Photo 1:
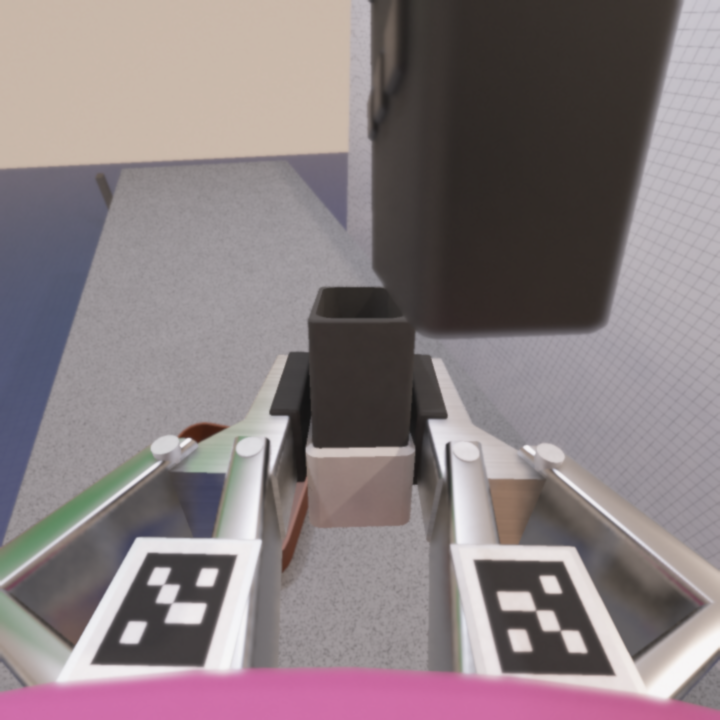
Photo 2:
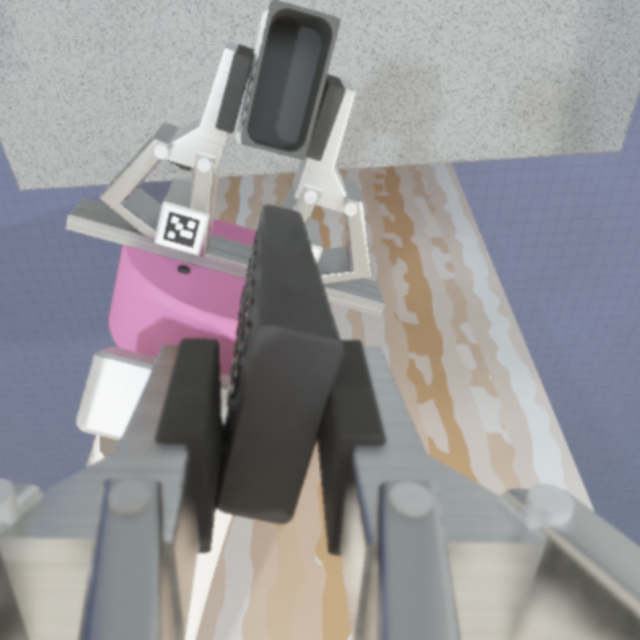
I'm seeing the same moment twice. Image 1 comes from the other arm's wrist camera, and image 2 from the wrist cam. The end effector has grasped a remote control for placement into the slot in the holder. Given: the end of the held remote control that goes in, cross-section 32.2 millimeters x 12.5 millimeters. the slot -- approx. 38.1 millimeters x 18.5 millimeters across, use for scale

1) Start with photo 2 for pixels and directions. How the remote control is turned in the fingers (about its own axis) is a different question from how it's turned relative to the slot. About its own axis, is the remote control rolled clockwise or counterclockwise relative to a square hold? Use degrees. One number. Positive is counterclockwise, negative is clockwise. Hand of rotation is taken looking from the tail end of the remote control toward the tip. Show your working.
Across its tip, its midline runs from (253, 254) to (289, 262)
Square in the fingers, that would run from (252, 258) to (289, 258)
So it's rolled about 13° clockwise
Answer: -13

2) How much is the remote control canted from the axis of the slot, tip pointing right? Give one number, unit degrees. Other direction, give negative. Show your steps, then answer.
Tip at (271, 258)
50 mm back along its center line: (272, 312)
If it were straight, that would be at (279, 310)
The difference has a component of 7.0 px left
At about 4.35 px/mm, that's 7.0 / 4.35 = 1.6 mm
Its tail end leans asin(1.6 / 50) = 2° that way, so its tip points right
Answer: 2

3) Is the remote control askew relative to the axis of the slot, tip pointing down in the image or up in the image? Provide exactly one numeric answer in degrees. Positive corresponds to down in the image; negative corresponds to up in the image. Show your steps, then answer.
Tip at (271, 258)
50 mm back along its center line: (272, 312)
If it were straight, that would be at (279, 310)
The difference has a component of 2.0 px down in the image
At about 4.12 px/mm, that's 2.0 / 4.12 = 0.5 mm
Its tail end leans asin(0.5 / 50) = 1° that way, so its tip points up in the image
Answer: -1

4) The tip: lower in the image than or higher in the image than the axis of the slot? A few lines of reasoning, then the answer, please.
Tip at (271, 258), slot at (288, 82)
Gap along the axis ≈ 10.6 mm
Pushed straight in, it lands at (269, 250)
Its miss has a component of 167.4 px down in the image
Scale that way ≈ 3.31 px/mm
Offset = 167.4 / 3.31 = 50.6 mm
Answer: lower

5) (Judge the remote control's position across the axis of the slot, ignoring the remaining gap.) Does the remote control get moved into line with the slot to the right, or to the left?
right

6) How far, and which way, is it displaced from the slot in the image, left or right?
5.5 mm left

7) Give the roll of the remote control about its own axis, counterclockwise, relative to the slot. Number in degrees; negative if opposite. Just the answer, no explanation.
1

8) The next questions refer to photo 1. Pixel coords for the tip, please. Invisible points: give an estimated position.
(445, 290)

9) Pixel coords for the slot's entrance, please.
(358, 299)

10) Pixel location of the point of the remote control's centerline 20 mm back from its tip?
(462, 44)

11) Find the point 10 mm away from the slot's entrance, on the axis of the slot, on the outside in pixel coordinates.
(358, 256)

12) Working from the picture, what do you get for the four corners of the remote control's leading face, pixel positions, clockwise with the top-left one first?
(375, 271), (455, 268), (605, 332), (423, 339)

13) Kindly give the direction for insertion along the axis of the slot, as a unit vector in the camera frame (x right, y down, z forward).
[-0.01, 0.94, 0.35]

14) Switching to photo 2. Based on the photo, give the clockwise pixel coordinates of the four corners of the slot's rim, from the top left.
(274, 4), (336, 21), (302, 155), (243, 140)

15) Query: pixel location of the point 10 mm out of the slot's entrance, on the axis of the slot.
(291, 81)

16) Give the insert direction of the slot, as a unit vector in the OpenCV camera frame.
[-0.03, -0.35, 0.94]

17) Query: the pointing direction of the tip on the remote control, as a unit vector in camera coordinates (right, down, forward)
[0.00, -0.36, 0.93]

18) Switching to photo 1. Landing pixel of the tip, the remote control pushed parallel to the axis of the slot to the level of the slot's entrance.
(437, 385)
